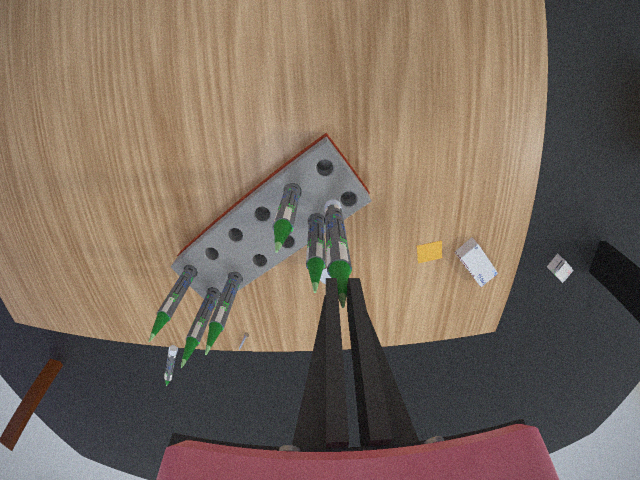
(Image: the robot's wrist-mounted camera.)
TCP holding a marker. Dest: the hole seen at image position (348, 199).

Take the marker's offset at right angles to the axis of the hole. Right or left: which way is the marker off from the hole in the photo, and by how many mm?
Left, 13.6 mm
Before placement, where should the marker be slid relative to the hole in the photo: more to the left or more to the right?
It should be slid more to the right.
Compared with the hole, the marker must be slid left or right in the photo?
Right
